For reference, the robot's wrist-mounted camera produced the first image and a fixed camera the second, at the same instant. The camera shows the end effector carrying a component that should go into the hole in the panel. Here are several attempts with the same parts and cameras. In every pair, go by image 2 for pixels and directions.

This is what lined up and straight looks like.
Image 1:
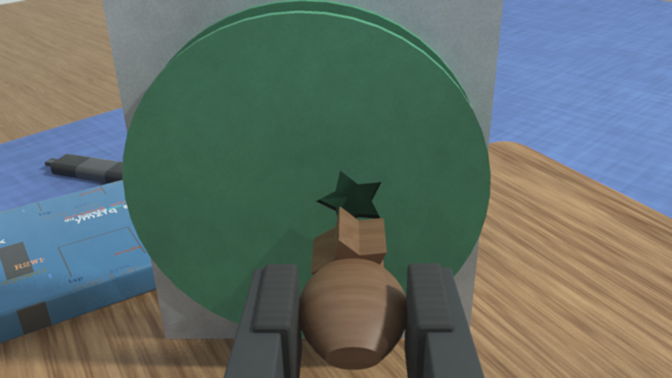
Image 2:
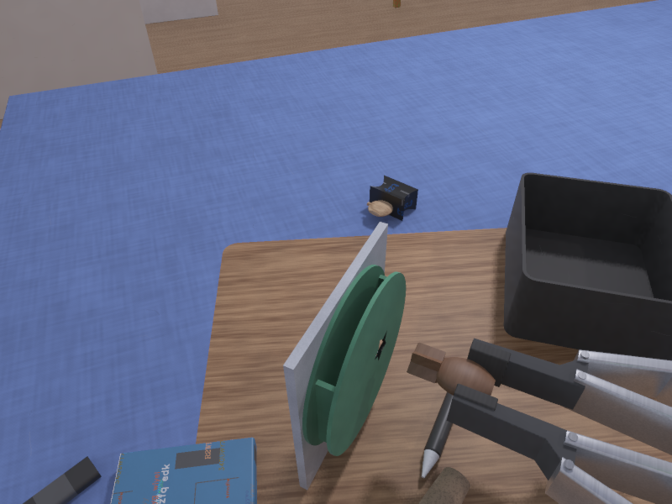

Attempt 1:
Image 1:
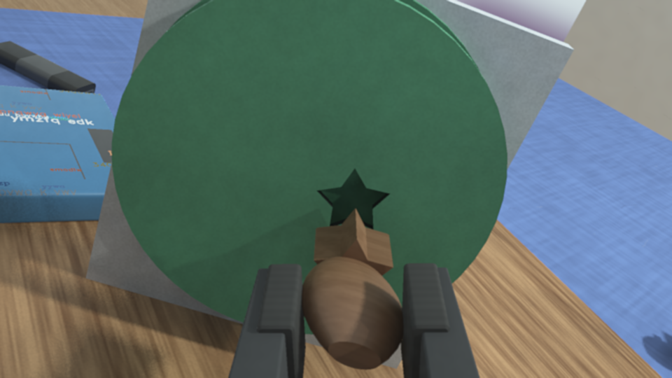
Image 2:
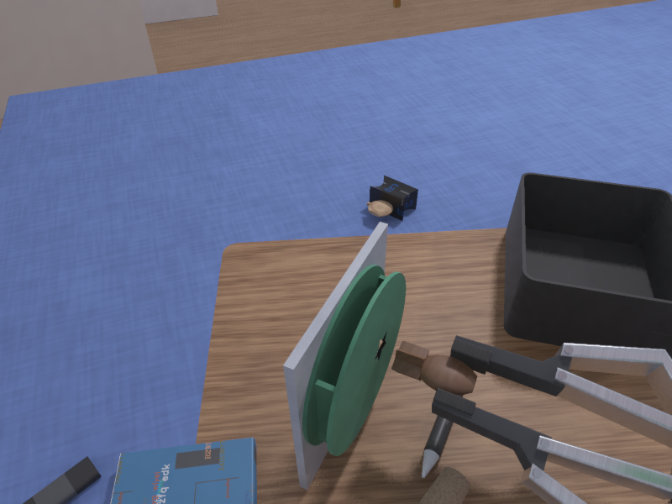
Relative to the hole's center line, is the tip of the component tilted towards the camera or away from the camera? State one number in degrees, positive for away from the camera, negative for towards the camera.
2
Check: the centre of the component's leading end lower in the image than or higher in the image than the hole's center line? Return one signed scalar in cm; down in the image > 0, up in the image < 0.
0.21
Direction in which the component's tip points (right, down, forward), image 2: [-0.90, -0.26, 0.36]

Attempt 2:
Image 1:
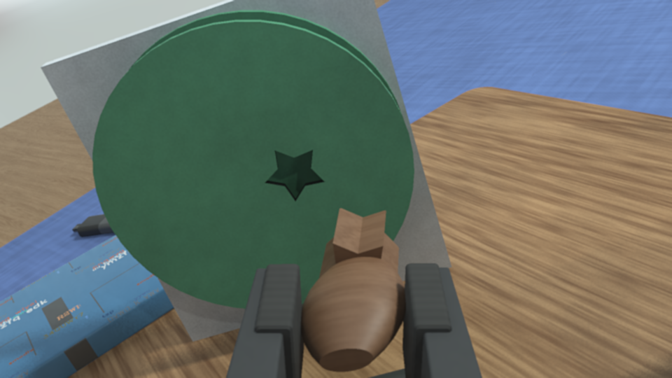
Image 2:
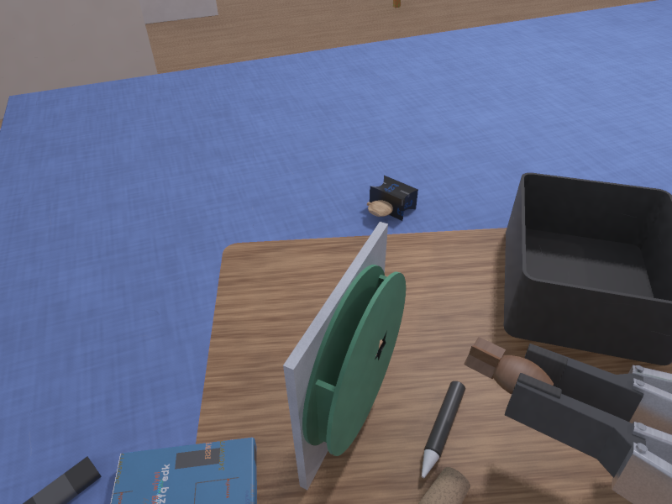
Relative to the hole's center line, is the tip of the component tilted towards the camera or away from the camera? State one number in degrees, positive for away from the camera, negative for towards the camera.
5
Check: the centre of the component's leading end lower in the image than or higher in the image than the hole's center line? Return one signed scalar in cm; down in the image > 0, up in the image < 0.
-1.53
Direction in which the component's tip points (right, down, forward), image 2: [-0.82, -0.38, 0.43]

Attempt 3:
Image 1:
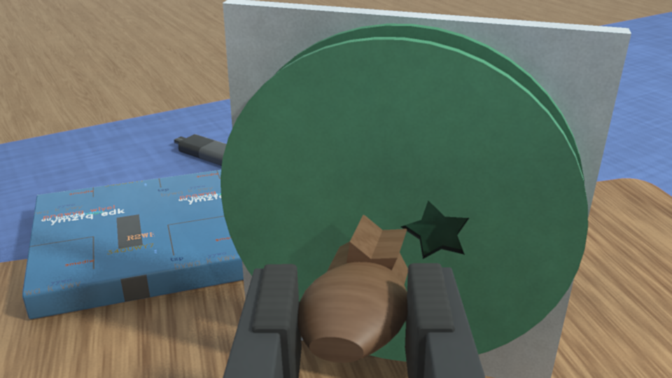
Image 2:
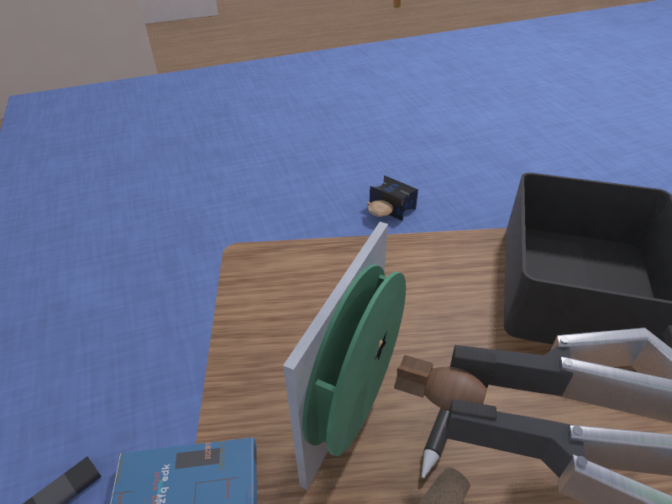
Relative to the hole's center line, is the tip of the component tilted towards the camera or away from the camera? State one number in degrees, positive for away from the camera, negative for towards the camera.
4
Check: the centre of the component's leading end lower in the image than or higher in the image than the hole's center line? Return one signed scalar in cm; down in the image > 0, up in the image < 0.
0.98
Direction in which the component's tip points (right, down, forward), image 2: [-0.90, -0.20, 0.39]

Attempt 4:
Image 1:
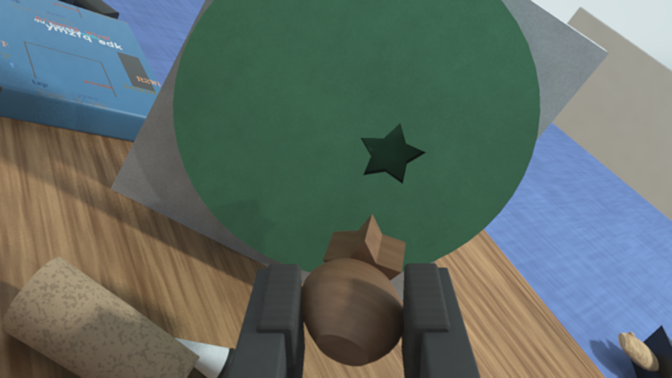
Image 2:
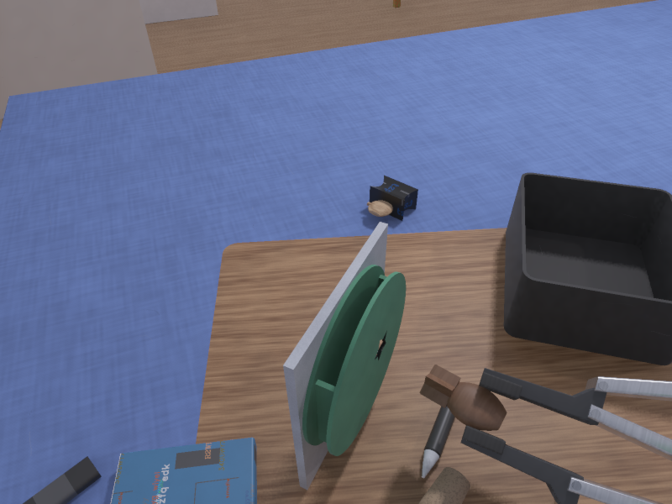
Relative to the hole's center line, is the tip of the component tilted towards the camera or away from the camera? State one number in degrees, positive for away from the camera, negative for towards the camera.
6
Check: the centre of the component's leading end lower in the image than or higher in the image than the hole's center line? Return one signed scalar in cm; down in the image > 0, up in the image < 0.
0.80
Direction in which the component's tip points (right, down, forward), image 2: [-0.81, -0.38, 0.45]
